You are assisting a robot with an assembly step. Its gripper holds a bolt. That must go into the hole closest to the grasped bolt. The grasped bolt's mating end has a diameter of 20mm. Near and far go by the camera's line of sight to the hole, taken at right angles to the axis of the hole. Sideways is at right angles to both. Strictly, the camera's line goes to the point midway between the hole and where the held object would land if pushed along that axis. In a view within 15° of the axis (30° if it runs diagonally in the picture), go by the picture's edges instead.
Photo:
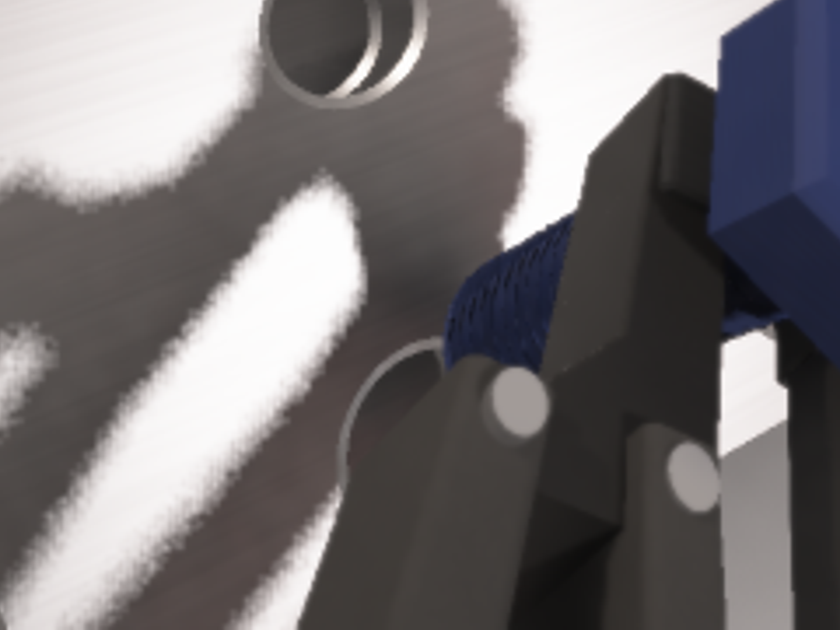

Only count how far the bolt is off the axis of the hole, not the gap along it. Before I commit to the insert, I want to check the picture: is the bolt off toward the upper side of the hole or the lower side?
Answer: It's off toward the upper side in the picture.

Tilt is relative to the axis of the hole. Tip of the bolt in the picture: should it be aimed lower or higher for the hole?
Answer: higher
